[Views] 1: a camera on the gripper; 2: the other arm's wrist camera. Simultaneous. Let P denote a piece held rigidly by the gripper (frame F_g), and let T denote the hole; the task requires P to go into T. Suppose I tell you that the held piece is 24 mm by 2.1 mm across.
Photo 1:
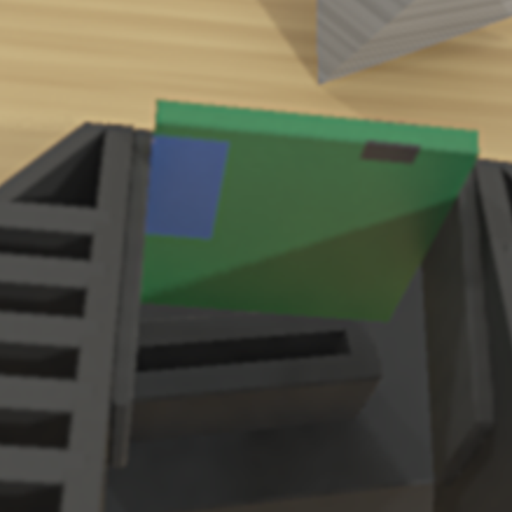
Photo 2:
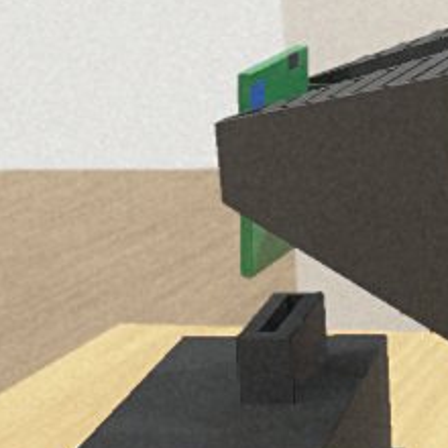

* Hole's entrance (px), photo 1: (233, 351)
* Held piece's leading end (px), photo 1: (265, 303)
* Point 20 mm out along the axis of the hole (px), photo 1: (271, 252)
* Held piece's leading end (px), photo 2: (276, 257)
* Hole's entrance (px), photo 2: (281, 312)
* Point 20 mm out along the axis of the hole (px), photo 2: (274, 189)
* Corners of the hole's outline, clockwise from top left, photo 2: (286, 295), (303, 295), (276, 331), (257, 331)
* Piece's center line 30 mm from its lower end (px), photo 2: (273, 71)
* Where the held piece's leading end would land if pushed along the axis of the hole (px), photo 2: (279, 310)
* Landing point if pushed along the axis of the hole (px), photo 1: (249, 343)

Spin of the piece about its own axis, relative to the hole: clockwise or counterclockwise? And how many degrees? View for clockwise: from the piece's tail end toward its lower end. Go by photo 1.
Clockwise, 11 degrees

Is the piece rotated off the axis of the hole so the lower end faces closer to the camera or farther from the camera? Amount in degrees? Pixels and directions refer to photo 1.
Farther, 5 degrees

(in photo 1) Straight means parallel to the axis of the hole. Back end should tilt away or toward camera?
away

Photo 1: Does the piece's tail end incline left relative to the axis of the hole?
Yes

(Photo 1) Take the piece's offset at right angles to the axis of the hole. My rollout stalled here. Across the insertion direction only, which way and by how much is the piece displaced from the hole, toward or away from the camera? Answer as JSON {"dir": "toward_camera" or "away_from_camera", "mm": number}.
{"dir": "away_from_camera", "mm": 1.5}

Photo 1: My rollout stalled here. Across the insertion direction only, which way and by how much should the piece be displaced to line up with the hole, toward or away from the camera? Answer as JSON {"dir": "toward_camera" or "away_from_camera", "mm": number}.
{"dir": "toward_camera", "mm": 1.5}

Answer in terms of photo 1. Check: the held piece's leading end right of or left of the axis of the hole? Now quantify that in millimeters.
Right, 1.2 mm

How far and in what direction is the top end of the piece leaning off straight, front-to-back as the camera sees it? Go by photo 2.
5° toward the camera
